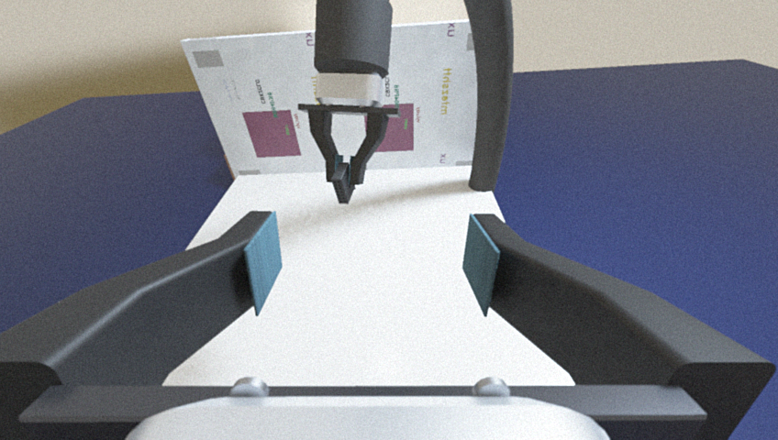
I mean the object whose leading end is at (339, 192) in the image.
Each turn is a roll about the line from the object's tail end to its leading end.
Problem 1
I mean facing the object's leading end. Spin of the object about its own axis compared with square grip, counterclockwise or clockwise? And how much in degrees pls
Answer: 5.9° counterclockwise
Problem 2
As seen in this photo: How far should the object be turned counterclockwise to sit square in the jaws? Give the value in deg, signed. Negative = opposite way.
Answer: -5.9
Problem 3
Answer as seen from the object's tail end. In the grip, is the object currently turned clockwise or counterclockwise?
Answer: clockwise
